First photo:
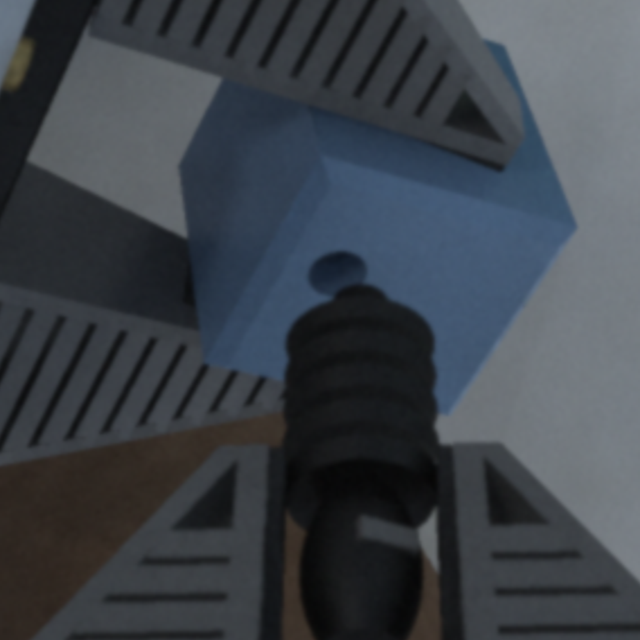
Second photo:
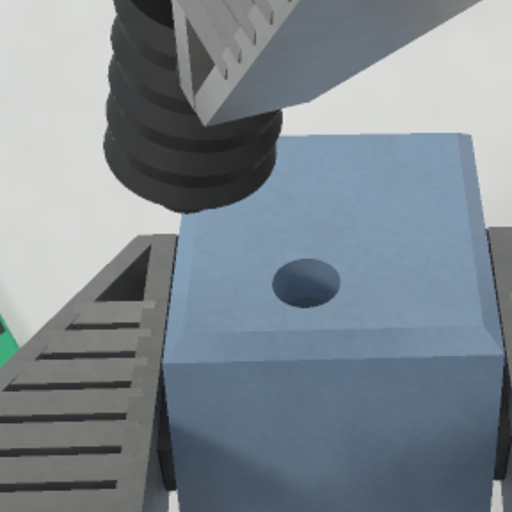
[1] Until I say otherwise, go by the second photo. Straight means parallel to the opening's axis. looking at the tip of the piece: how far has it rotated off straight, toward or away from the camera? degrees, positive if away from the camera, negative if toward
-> +6°

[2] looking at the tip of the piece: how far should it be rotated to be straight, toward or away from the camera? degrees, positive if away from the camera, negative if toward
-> -6°

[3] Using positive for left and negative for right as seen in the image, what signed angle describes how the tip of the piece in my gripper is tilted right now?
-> 9°

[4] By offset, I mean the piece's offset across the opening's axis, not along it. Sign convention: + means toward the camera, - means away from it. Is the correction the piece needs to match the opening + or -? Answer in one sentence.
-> The correction is -.

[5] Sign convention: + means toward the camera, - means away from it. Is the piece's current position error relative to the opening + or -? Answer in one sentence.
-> The error is +.

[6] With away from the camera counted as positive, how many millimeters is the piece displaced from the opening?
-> -3.9 mm

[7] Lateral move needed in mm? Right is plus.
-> 9.7 mm

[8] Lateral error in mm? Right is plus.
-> -9.7 mm
